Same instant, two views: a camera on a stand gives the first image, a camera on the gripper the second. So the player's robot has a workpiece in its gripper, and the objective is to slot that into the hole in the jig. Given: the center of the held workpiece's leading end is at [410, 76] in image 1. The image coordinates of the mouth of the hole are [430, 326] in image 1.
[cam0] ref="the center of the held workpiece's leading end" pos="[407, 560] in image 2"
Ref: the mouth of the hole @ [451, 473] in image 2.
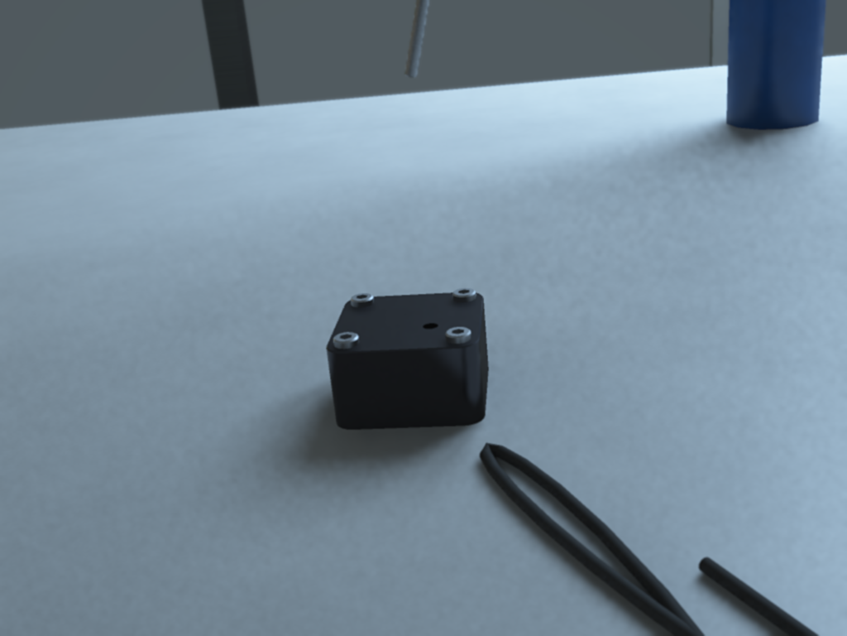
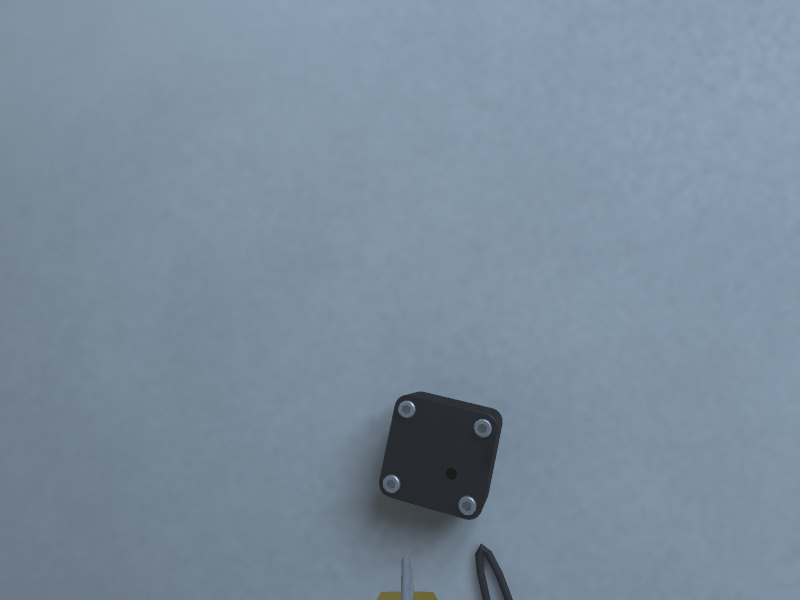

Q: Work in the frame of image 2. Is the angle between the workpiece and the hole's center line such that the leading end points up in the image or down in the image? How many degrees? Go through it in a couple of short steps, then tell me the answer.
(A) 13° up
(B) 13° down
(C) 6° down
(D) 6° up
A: Leading end at [407, 560]
10 mm back along its center line: [407, 580]
If it were straight, that would be at [397, 575]
The difference has a component of 4.4 px down in the image
At about 4.34 px/mm, that's 4.4 / 4.34 = 1.0 mm
Its tail end leans asin(1.0 / 10) = 6° that way, so its leading end points up in the image
Answer: D
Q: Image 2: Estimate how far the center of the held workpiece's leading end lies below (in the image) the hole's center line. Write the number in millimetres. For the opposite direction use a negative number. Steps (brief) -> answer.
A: Leading end at [407, 560], hole at [451, 473]
Gap along the axis ≈ 67.8 mm
Pushed straight in, it lands at [451, 497]
Its miss has a component of 23.7 px down in the image
Scale that way ≈ 2.74 px/mm
Offset = 23.7 / 2.74 = 8.6 mm
Answer: 8.6
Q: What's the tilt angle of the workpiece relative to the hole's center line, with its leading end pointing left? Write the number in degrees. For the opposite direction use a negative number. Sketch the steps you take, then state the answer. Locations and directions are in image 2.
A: Leading end at [407, 560]
10 mm back along its center line: [407, 580]
If it were straight, that would be at [397, 575]
The difference has a component of 9.8 px right
At about 4.04 px/mm, that's 9.8 / 4.04 = 2.4 mm
Its tail end leans asin(2.4 / 10) = 14° that way, so its leading end points left
Answer: 14
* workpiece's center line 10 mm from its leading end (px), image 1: [417, 33]
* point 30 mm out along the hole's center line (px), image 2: [435, 492]
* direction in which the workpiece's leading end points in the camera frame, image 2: [0.00, 0.00, 1.00]
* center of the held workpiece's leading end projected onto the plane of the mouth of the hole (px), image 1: [434, 338]
